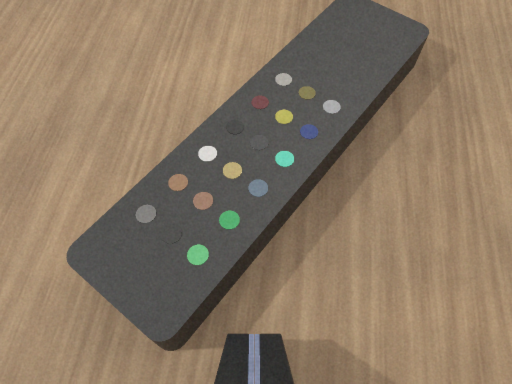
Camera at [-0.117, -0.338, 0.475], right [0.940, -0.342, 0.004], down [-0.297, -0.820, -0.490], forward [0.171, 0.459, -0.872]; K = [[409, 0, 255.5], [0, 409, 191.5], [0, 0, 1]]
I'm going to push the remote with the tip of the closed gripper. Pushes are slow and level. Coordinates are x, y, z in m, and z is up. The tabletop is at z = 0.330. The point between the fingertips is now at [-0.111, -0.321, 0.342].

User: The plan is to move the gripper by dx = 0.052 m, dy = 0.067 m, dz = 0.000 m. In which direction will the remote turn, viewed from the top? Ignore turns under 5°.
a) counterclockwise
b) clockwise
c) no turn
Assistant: c

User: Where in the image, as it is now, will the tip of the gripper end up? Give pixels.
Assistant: [319, 139]

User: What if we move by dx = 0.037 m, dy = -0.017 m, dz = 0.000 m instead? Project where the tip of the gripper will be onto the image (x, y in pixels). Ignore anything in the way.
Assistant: [389, 367]

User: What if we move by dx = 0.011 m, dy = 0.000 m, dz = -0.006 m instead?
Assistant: [285, 347]
